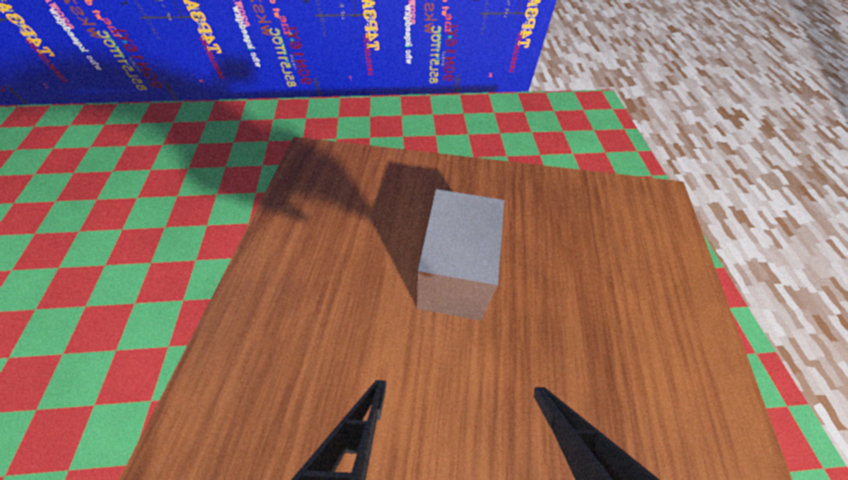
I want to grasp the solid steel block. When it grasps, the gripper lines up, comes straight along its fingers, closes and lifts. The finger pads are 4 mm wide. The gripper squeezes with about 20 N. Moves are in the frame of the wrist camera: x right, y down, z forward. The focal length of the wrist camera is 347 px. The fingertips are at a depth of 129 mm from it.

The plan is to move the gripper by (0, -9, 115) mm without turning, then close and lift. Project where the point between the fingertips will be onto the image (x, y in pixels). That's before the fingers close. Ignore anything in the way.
(443, 305)

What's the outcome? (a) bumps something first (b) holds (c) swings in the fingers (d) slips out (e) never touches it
a

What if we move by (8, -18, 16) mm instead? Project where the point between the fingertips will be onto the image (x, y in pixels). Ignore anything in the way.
(474, 330)

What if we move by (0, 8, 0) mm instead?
(460, 410)

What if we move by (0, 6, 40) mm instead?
(451, 364)

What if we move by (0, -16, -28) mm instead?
(470, 373)

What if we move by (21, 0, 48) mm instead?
(492, 348)

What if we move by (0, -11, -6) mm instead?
(461, 363)

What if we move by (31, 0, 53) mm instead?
(507, 345)
